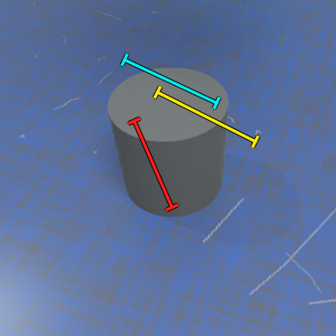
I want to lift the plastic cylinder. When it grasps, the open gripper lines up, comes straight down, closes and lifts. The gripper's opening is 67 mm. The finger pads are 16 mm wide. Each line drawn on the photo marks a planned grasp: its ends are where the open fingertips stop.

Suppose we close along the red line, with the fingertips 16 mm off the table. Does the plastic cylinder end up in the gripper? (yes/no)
yes
